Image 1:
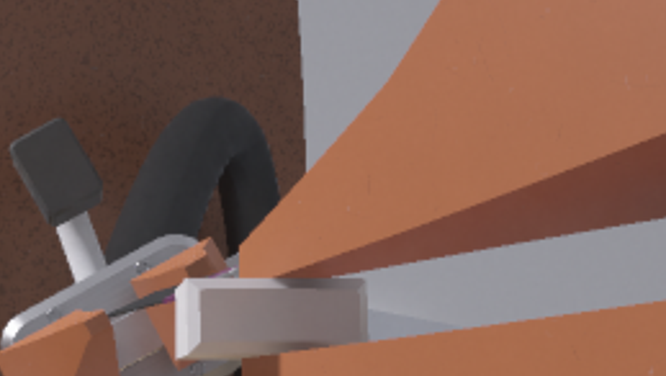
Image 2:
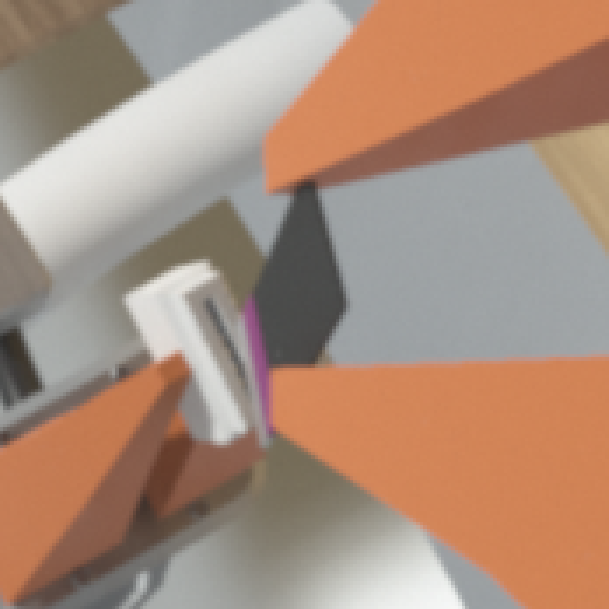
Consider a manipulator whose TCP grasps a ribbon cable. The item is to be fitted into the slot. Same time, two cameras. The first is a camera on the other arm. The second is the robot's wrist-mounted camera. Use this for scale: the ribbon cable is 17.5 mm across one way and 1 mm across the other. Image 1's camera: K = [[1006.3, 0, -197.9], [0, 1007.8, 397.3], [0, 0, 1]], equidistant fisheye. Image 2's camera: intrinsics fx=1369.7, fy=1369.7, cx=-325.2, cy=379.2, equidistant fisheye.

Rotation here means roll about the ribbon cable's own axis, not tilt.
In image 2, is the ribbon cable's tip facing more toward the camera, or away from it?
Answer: Away
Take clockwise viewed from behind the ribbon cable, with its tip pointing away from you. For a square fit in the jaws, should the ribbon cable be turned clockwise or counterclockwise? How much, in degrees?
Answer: Clockwise, 6°
